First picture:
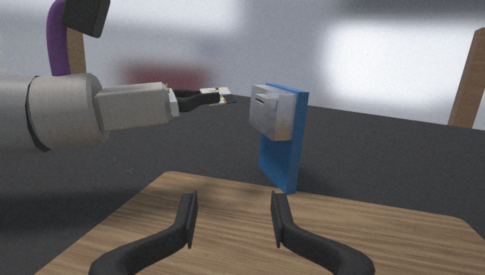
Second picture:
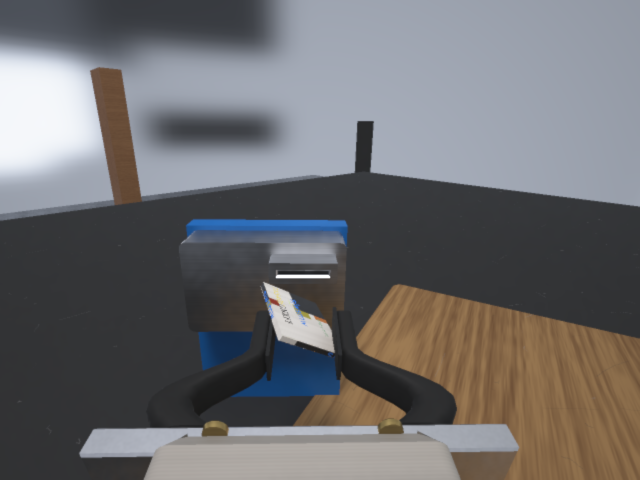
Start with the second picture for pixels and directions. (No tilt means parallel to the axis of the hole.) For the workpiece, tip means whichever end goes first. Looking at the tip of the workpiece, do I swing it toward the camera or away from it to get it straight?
Away
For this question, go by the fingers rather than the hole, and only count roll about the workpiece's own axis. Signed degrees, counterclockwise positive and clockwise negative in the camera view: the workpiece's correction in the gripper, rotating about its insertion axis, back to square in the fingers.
32°
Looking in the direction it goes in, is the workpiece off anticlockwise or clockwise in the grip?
clockwise
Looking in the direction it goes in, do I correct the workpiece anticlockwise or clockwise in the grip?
anticlockwise
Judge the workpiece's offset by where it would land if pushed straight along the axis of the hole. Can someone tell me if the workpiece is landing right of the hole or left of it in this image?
It's landing left of it.
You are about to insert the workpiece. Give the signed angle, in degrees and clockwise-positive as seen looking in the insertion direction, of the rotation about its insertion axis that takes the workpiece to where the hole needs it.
-31°
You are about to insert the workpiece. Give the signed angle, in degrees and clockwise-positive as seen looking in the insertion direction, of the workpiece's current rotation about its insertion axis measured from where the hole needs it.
+31°
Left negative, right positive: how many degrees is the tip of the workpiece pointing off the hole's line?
-16°
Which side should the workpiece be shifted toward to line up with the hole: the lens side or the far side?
the far side
